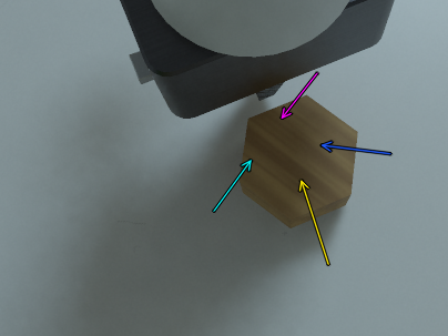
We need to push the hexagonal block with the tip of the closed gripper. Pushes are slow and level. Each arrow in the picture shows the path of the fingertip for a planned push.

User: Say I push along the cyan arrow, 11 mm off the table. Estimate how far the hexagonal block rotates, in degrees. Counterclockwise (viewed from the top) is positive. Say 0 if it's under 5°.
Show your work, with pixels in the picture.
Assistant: The push goes from [213, 211] to [250, 160].
In the picture, it goes mostly up.
The center of mass is at [298, 163].
The push's line passes left of the center of mass.
Pushing up, left of the center of mass, turns it clockwise.
Answer: -18
